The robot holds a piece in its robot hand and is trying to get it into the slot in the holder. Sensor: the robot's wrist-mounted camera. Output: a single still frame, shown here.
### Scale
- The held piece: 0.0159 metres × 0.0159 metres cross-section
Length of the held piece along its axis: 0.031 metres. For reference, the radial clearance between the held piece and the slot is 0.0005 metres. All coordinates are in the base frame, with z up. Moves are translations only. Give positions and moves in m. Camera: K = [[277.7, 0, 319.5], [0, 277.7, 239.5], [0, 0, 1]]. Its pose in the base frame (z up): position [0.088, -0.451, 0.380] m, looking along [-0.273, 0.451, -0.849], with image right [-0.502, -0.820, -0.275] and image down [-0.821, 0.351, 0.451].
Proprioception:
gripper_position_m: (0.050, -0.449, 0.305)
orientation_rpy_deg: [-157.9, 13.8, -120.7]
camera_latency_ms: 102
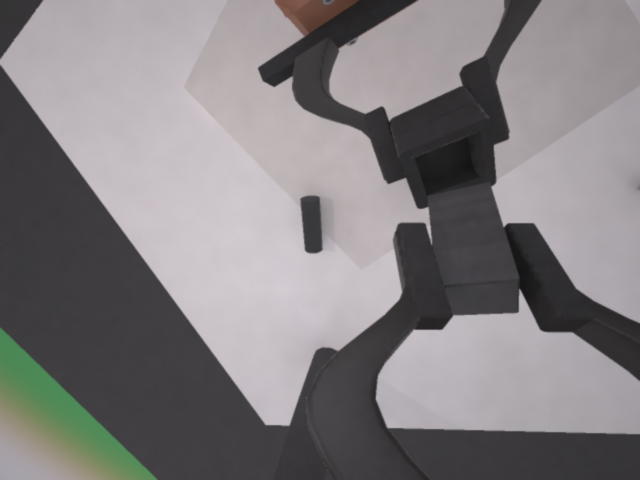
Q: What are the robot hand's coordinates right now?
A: (0.050, -0.449, 0.305)
